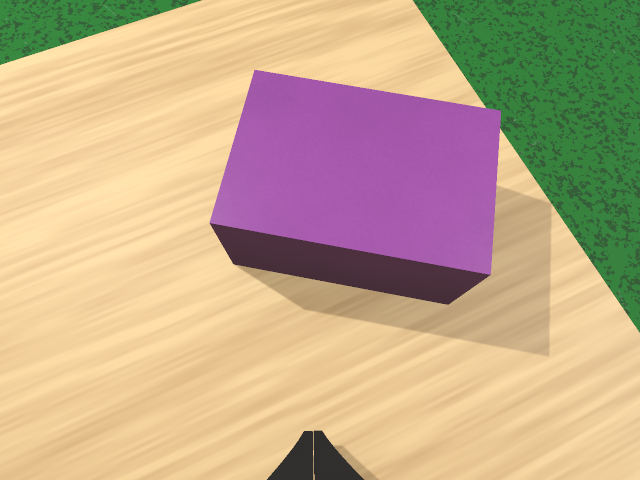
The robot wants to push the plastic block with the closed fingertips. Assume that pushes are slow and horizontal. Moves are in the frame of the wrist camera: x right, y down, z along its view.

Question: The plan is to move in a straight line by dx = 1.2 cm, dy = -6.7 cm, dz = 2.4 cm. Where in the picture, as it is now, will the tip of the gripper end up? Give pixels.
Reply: [346, 238]

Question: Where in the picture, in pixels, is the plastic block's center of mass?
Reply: [356, 193]

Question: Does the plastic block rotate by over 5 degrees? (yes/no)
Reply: no
